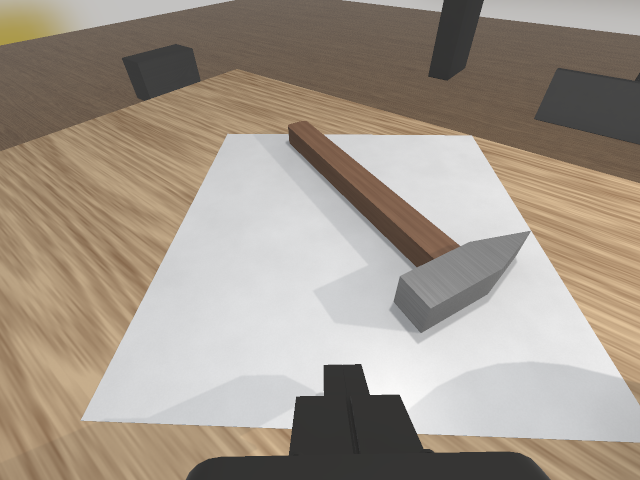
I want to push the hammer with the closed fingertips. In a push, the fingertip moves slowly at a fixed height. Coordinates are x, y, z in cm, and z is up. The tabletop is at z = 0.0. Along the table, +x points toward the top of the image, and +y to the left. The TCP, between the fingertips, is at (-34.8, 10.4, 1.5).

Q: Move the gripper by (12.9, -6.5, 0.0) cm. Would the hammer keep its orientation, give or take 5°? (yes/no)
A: no
